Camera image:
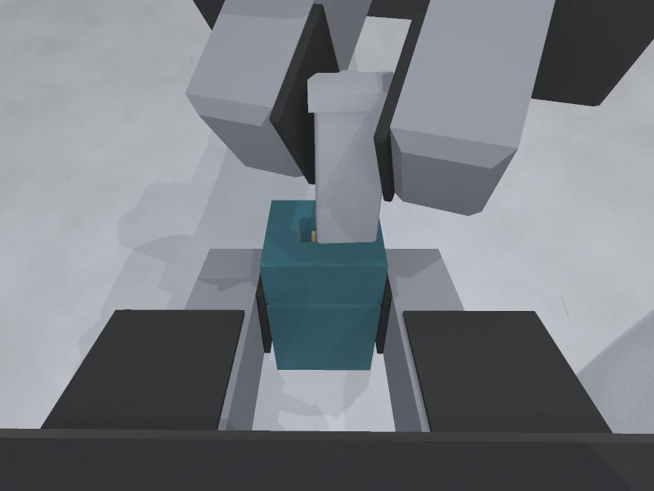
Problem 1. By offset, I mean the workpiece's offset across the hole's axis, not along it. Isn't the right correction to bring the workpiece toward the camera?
No
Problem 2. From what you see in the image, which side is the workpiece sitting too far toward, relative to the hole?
The right
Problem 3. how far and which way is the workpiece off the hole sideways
3.6 mm right
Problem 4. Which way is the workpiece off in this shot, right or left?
It's off to the right.
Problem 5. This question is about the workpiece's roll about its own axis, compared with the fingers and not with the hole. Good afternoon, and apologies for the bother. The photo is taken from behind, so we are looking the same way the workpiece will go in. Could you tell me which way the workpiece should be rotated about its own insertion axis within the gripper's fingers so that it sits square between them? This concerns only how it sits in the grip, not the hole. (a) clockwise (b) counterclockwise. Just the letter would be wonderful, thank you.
a
